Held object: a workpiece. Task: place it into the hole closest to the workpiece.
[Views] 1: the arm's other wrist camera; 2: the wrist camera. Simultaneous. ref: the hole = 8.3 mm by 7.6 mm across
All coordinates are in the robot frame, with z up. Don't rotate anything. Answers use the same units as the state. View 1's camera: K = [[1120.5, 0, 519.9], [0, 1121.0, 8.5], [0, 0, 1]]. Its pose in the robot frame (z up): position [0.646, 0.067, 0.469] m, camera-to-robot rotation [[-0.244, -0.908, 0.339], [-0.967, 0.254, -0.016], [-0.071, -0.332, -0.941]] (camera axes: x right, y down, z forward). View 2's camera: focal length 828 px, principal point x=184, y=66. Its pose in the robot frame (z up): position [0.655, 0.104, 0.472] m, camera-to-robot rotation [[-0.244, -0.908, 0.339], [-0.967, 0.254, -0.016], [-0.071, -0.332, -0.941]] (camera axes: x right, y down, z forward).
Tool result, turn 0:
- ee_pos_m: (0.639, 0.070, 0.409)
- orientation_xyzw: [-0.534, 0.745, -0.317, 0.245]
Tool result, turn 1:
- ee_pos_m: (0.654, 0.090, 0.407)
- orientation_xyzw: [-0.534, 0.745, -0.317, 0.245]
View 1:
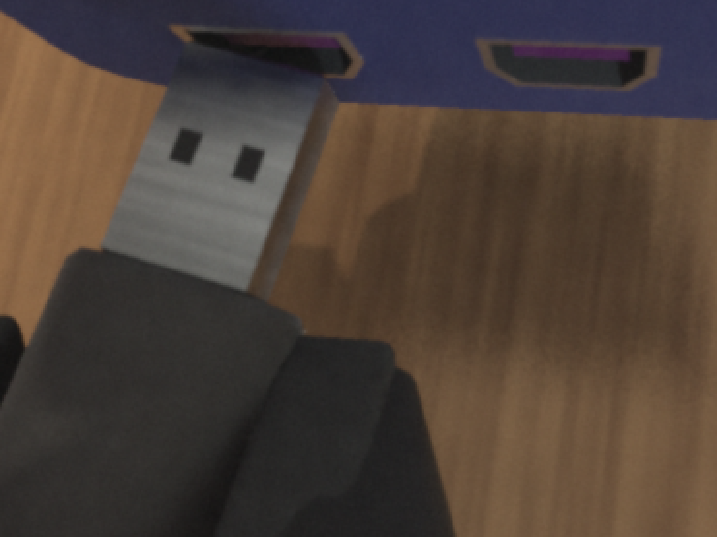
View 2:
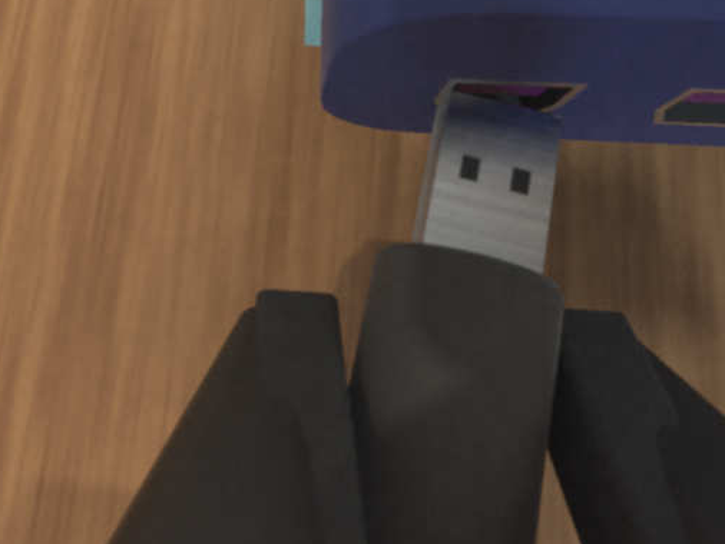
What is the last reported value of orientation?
[-0.534, 0.745, -0.317, 0.245]
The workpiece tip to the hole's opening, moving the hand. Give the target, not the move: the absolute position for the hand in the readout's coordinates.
(0.655, 0.089, 0.408)
